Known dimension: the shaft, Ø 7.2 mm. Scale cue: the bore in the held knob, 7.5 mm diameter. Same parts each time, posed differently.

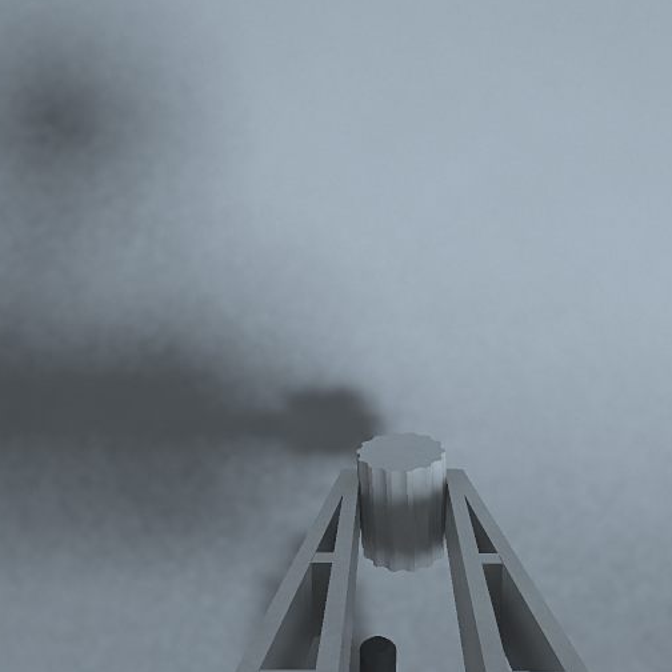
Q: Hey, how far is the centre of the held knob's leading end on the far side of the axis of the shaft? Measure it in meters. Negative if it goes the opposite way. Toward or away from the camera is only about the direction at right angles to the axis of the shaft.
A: 0.0026
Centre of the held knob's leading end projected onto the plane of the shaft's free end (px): [402, 635]
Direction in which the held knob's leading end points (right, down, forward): [0.04, 0.95, 0.30]

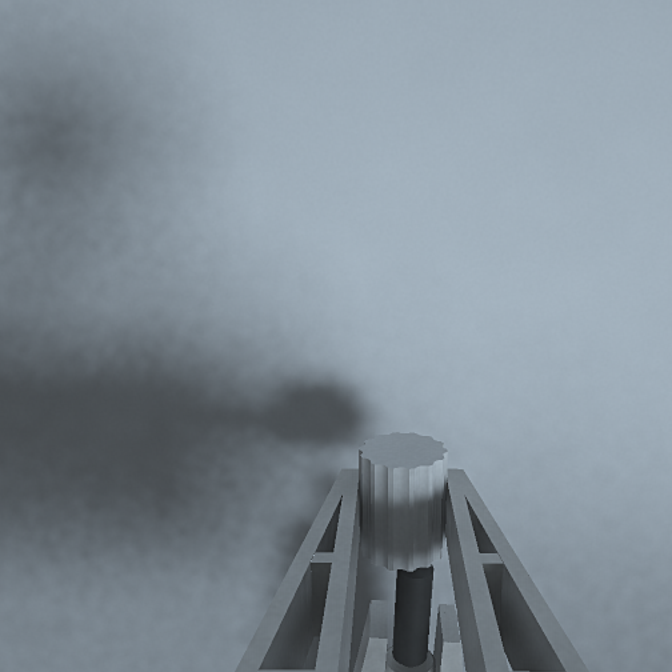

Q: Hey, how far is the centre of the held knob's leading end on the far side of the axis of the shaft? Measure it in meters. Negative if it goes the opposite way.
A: -0.0038
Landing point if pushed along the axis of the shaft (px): [400, 572]
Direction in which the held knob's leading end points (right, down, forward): [0.00, 0.96, 0.28]

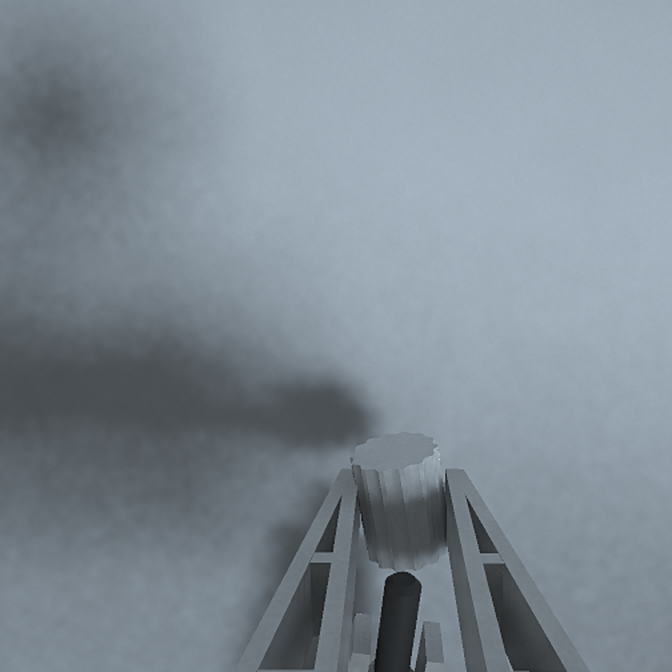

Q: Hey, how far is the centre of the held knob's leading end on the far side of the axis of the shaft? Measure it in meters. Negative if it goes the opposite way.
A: -0.0013
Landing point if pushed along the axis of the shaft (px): [403, 582]
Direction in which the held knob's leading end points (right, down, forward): [0.15, 0.95, 0.28]

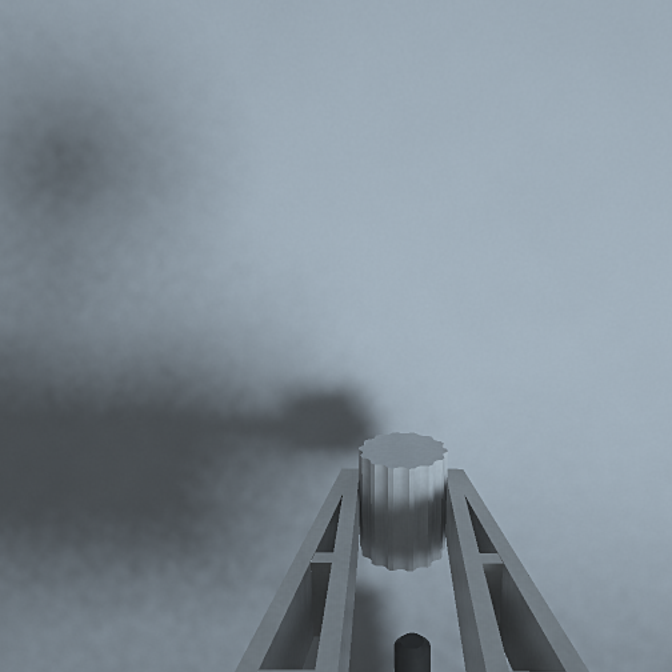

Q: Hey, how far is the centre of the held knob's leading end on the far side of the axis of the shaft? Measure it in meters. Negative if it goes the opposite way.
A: 0.0000
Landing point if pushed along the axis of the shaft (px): [403, 640]
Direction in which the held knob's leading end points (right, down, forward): [0.00, 0.96, 0.28]

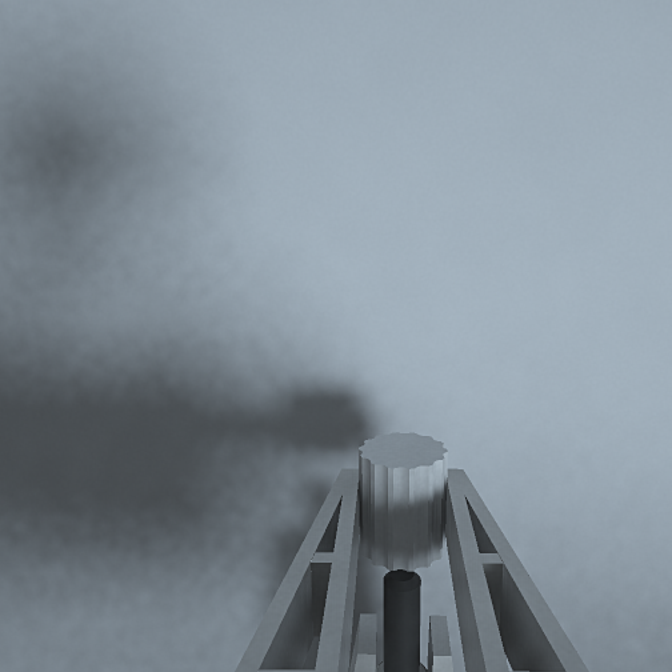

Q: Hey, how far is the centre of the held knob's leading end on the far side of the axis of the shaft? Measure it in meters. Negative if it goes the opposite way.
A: 0.0000
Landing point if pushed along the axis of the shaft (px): [402, 573]
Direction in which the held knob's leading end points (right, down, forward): [0.00, 0.96, 0.28]

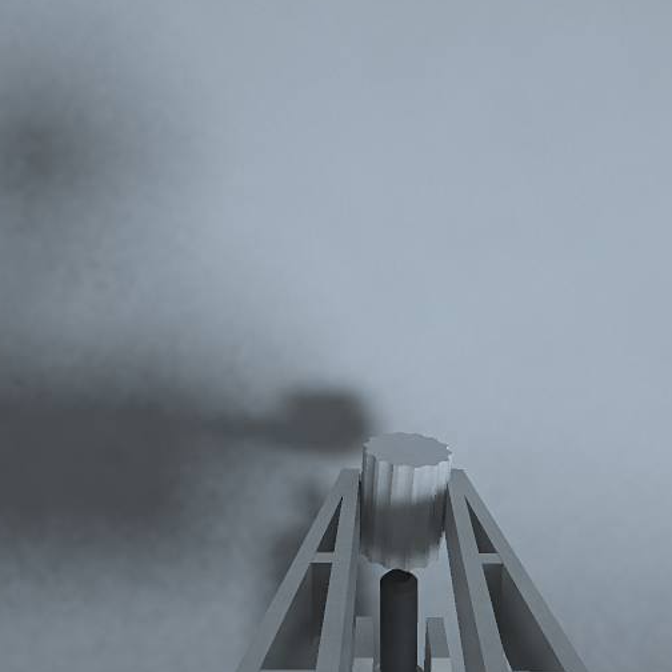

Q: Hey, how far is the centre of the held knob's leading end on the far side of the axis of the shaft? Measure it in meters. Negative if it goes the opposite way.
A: 0.0013
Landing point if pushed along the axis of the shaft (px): [398, 571]
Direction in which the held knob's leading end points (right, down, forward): [-0.07, 0.96, 0.26]
